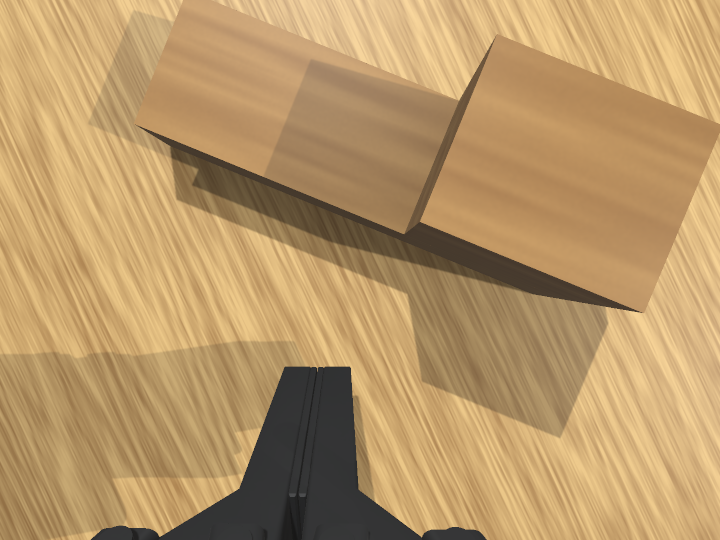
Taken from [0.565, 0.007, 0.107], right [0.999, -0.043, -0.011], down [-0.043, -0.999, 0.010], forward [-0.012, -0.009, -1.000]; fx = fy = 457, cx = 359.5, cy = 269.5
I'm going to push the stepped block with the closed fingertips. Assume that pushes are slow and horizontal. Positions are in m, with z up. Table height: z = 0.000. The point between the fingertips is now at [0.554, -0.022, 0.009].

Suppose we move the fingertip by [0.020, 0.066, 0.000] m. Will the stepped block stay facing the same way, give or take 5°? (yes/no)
no

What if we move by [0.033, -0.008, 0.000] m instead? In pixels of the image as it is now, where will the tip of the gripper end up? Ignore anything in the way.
[473, 430]
